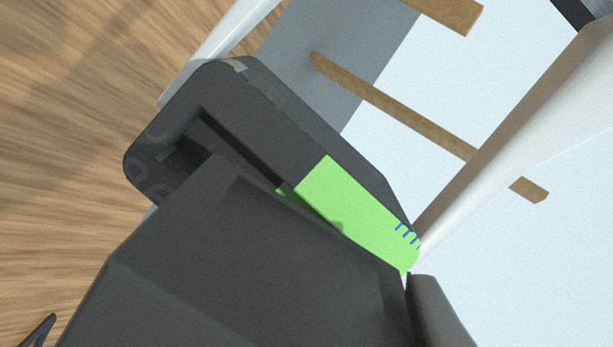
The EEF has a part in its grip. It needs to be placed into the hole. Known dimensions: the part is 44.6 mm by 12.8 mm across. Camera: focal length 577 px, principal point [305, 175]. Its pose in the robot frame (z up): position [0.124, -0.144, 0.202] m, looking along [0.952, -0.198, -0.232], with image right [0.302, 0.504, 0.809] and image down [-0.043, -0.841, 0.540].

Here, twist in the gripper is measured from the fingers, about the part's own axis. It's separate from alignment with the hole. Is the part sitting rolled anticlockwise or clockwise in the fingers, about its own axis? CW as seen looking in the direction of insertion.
Clockwise
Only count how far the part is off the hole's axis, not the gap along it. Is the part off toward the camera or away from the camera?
away from the camera
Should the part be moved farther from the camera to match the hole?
No
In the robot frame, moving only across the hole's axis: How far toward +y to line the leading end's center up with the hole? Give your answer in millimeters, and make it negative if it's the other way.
-0.1
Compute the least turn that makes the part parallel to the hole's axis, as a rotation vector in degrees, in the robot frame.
[-1, 1, -1]
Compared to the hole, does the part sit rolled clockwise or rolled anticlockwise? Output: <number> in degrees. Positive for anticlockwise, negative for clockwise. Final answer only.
9.6
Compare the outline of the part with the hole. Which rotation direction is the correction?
Clockwise
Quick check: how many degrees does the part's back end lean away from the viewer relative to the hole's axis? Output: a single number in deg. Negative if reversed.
1.1
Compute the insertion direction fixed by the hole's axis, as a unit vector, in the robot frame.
[0.94, 0.00, -0.33]
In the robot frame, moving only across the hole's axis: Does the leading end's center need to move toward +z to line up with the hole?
No
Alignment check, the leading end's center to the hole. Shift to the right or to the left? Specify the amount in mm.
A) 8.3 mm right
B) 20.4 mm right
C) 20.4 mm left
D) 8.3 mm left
D
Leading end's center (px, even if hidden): [291, 235]
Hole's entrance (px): [258, 204]
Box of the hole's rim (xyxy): [153, 106, 359, 295]
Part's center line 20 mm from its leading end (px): [283, 274]
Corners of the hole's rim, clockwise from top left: [199, 106], [359, 249], [313, 295], [153, 157]
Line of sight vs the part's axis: 19.9°
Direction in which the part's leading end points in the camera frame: [0.05, -0.23, 0.97]
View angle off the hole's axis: 16.6°
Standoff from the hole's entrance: 8.5 mm
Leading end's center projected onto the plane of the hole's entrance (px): [292, 223]
